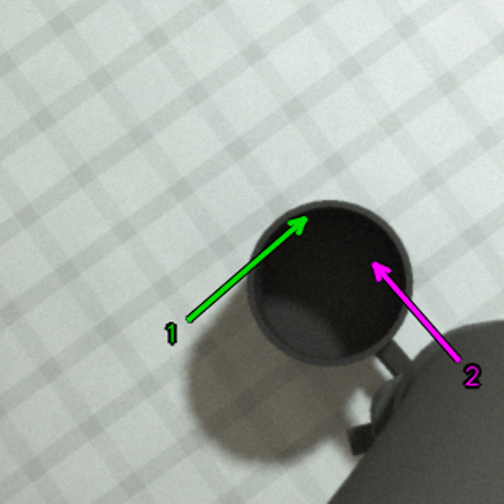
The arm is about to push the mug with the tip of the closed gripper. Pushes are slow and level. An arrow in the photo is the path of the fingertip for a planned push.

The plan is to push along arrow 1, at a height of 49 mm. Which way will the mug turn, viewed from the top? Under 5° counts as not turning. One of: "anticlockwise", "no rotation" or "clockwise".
clockwise
